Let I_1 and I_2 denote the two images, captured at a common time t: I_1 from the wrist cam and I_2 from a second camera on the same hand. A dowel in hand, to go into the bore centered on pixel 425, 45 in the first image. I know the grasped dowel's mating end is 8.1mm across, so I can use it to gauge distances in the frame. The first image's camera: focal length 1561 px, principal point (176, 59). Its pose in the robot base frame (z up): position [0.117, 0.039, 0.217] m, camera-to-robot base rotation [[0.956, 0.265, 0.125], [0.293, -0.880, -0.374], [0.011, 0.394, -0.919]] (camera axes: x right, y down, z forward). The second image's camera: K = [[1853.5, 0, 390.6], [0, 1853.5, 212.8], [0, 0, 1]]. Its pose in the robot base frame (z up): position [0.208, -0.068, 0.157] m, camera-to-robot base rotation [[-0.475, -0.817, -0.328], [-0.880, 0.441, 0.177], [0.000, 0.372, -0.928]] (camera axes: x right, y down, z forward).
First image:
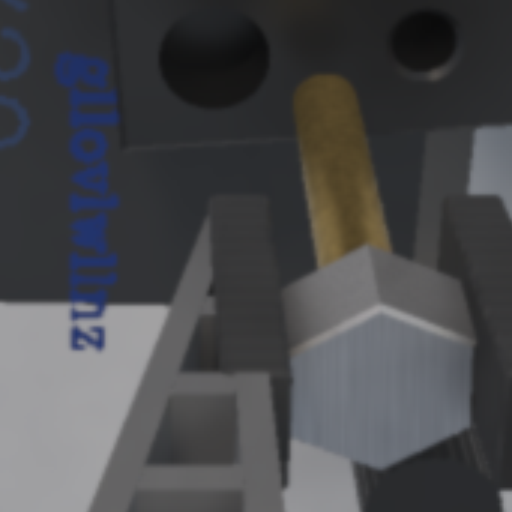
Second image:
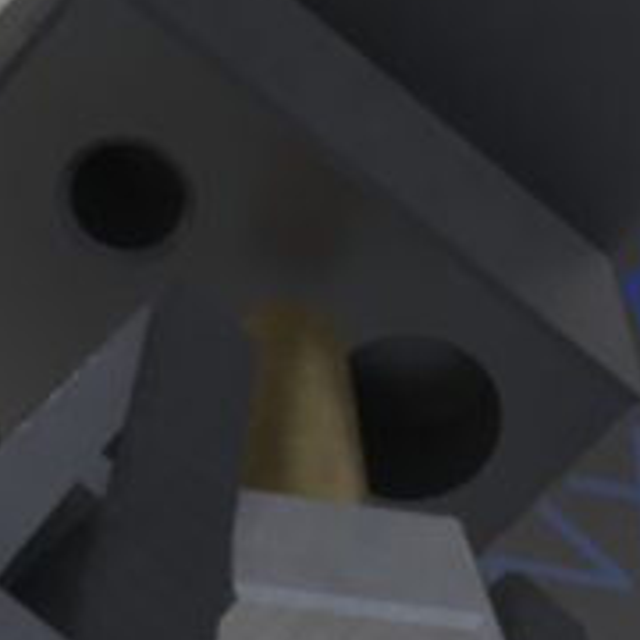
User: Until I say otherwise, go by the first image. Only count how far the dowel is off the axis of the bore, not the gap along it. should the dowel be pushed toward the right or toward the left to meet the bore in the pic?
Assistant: toward the right

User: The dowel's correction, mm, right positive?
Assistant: 14.4 mm

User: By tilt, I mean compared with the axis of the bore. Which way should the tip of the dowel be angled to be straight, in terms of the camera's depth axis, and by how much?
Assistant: Away from the camera, 7°

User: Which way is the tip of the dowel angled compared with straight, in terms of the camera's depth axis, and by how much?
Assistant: Toward the camera, 7°
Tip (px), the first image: (324, 101)
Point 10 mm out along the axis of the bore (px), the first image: (437, 75)
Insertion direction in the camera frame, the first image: [-0.01, -0.39, 0.92]
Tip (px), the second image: (287, 354)
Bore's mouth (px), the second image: (125, 202)
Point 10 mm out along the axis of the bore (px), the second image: (106, 255)
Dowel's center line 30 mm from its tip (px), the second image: (302, 548)
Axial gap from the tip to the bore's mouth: 10.2 mm
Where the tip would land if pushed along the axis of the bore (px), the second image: (294, 294)
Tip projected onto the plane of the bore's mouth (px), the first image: (317, 69)
